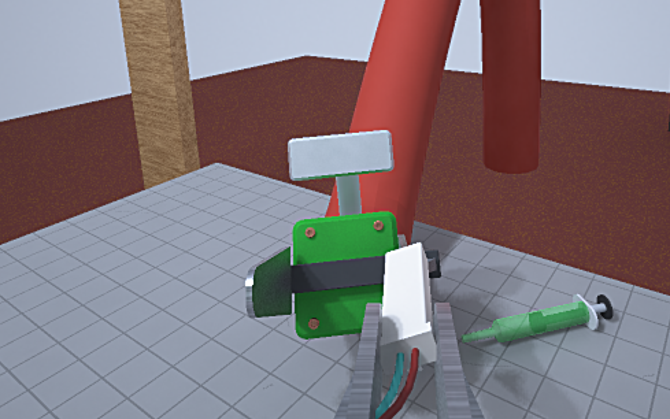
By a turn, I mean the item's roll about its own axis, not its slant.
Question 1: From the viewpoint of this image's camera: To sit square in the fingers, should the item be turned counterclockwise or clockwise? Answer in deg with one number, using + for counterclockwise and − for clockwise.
-18
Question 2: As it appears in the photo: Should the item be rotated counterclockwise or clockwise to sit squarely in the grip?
Clockwise
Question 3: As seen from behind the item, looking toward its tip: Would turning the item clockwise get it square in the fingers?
Yes
